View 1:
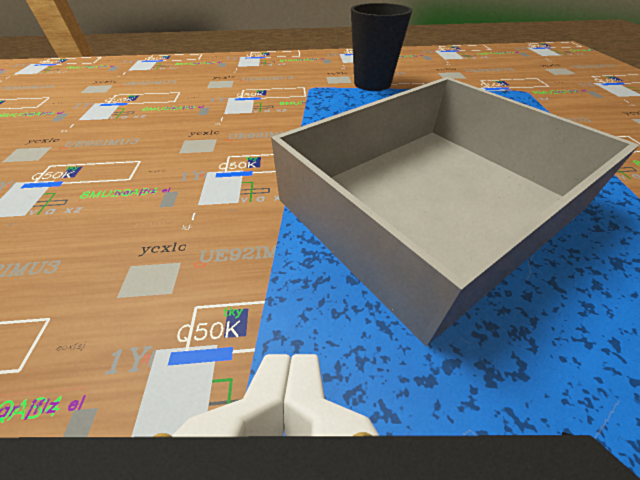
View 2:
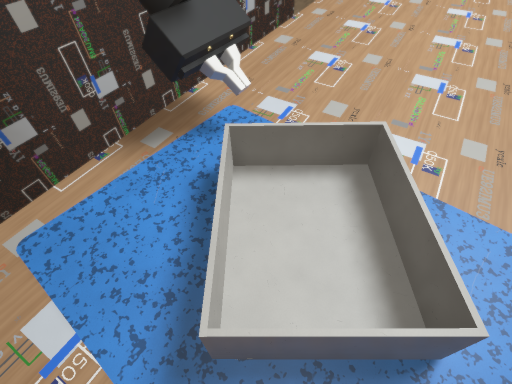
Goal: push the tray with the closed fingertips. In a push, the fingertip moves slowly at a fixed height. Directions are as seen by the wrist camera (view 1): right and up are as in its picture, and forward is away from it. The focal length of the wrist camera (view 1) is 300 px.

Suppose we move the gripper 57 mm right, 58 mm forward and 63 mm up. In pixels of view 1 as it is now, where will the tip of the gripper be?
(408, 204)

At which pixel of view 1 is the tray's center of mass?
(435, 185)

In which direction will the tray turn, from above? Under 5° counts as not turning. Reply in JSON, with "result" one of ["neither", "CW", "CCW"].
{"result": "neither"}
